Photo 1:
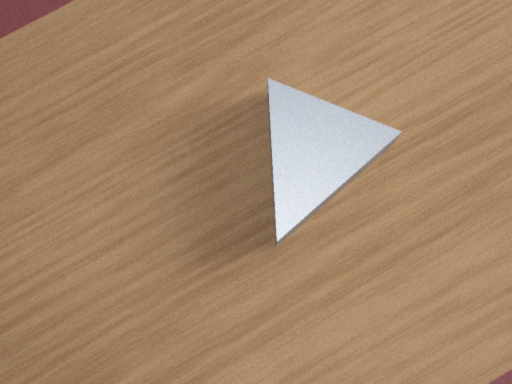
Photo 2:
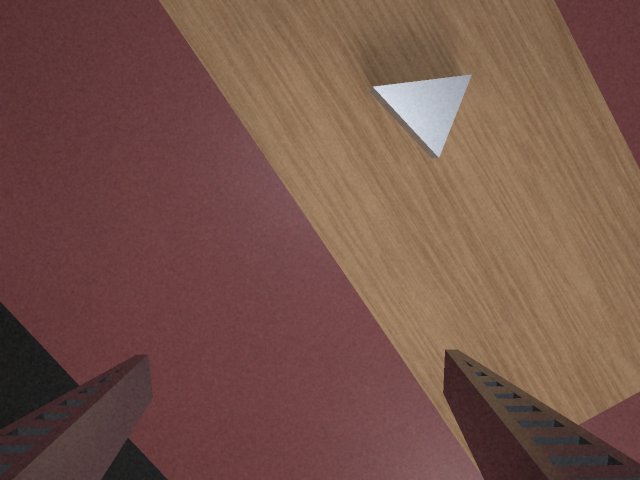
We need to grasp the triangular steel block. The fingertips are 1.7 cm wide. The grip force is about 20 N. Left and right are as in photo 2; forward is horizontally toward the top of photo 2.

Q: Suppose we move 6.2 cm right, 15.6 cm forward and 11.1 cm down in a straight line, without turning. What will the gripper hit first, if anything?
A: Nothing
